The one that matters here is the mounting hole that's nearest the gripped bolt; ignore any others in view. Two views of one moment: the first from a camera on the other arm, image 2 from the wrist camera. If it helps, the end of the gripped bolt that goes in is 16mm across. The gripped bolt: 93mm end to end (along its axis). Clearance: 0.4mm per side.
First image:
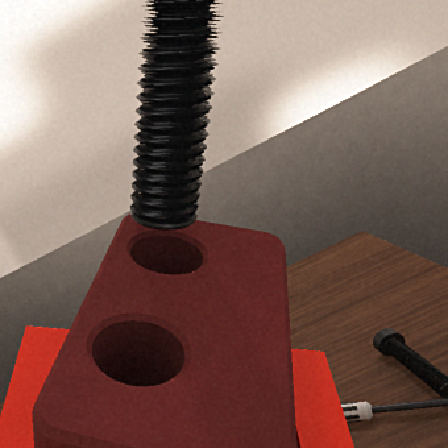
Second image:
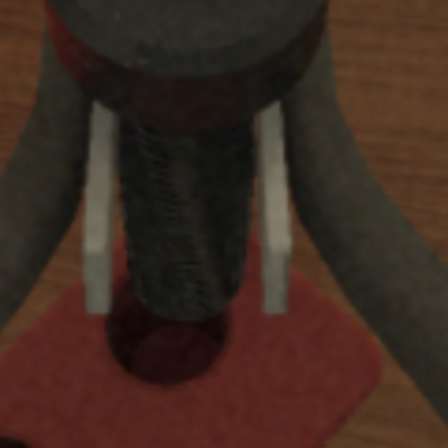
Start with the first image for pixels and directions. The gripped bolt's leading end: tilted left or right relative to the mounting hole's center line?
right
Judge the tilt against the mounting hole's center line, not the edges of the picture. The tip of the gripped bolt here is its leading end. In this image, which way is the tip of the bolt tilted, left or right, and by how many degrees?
Right, 3 degrees
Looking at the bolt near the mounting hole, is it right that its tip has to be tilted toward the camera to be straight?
No
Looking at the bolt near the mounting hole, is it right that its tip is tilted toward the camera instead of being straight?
Yes
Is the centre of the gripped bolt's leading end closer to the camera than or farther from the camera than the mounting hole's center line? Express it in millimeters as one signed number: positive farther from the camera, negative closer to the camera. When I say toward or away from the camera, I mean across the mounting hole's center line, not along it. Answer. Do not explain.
7.4
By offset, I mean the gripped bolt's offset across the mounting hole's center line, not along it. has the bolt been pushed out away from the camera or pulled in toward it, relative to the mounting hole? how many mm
pushed out away from the camera, 7.4 mm
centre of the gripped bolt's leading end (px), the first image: [163, 217]
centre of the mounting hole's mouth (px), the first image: [167, 250]
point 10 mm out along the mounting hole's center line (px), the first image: [173, 211]
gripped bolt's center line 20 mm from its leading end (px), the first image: [171, 128]
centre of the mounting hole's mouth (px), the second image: [165, 324]
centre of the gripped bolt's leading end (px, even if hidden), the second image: [186, 268]
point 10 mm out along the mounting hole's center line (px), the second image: [162, 313]
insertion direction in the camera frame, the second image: [0.03, 0.42, 0.91]
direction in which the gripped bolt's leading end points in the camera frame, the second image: [0.00, 0.52, 0.85]
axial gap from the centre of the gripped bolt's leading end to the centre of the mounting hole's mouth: 4.3 mm
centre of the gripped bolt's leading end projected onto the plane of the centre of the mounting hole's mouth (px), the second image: [187, 274]
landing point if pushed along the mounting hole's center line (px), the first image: [160, 233]
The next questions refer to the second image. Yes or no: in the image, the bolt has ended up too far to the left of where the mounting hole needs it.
No
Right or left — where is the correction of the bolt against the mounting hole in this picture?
Left
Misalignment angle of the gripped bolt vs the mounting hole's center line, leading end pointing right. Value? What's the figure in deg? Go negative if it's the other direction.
-2
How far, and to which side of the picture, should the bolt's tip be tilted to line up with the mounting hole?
2° to the right
